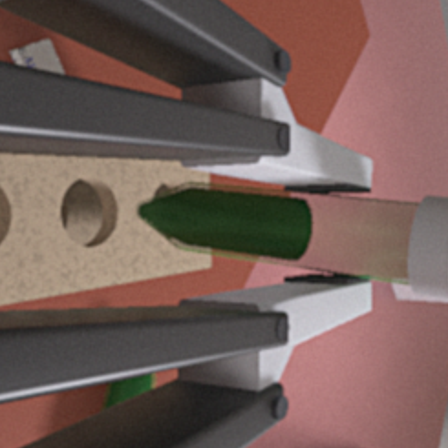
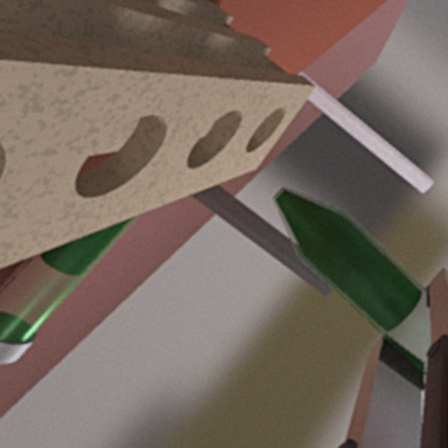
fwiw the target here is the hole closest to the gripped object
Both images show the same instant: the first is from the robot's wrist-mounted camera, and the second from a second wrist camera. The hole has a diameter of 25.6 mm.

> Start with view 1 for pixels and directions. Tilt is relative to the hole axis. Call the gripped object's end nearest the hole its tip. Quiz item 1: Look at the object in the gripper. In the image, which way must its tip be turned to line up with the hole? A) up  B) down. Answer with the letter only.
B

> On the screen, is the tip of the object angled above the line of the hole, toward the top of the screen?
Yes

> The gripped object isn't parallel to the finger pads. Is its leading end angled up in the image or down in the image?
up

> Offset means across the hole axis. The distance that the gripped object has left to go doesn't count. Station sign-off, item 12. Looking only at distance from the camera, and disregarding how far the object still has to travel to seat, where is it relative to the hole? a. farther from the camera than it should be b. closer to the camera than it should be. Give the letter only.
b

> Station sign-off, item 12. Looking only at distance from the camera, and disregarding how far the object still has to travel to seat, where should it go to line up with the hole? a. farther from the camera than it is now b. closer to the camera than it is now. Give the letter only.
a

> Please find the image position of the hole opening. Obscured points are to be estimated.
(90, 212)

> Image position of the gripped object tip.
(141, 210)

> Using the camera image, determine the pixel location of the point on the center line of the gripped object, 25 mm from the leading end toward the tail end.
(202, 217)

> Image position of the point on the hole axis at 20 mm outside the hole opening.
(133, 211)

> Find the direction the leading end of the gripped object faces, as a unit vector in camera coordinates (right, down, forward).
[-0.91, -0.10, 0.39]

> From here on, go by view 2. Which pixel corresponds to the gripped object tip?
(278, 192)

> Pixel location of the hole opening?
(215, 139)

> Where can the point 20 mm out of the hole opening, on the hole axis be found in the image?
(264, 177)

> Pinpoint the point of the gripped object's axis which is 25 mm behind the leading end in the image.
(332, 243)

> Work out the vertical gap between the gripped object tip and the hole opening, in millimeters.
27.4

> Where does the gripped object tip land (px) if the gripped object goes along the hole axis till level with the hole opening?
(210, 139)

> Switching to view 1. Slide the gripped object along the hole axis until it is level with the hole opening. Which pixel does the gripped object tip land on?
(81, 210)

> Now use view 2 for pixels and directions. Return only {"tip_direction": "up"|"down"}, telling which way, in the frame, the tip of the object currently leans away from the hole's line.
{"tip_direction": "up"}
